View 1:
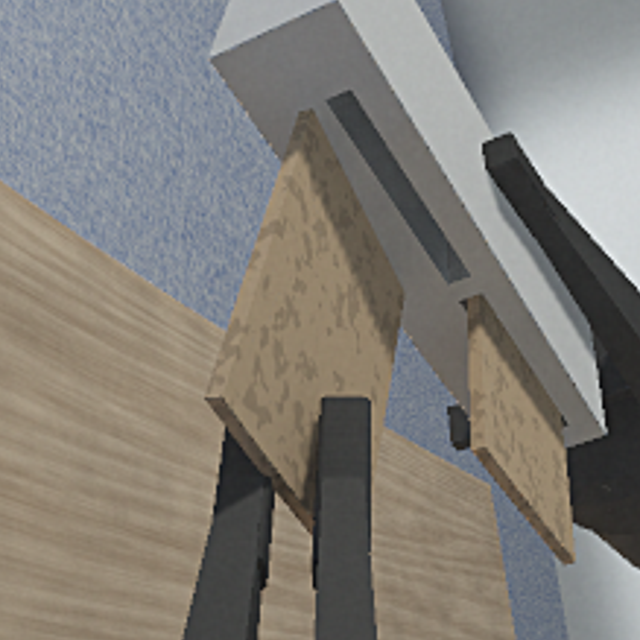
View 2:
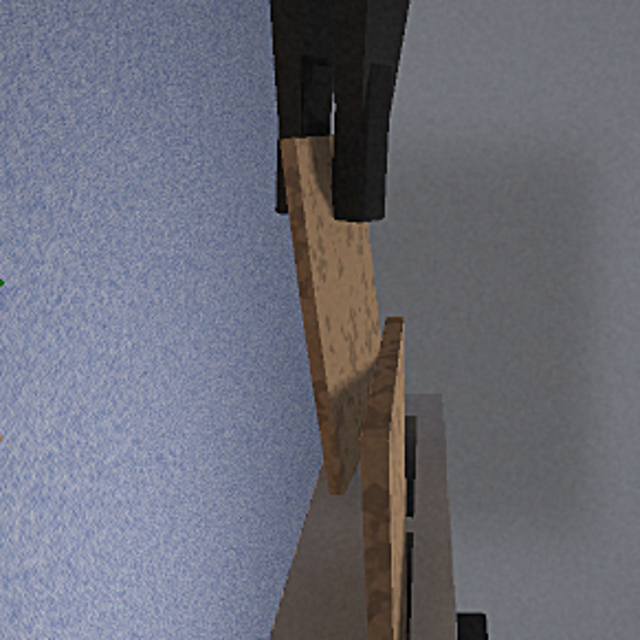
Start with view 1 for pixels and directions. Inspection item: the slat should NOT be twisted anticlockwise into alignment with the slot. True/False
False

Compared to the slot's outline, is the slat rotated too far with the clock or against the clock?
with

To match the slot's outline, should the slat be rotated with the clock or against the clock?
against

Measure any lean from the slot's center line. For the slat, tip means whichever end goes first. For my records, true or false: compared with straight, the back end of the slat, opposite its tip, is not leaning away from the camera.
False

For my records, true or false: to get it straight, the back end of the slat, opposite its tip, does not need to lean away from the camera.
True

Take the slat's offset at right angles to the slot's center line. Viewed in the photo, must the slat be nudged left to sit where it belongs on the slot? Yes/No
No

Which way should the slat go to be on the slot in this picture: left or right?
right

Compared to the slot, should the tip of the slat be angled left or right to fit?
Left.

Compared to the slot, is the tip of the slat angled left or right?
Right.

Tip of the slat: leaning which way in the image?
Right

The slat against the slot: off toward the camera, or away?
away

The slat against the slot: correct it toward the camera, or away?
toward the camera

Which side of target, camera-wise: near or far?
Far.

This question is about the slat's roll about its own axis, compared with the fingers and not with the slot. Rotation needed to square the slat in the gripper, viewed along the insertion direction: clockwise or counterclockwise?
Clockwise
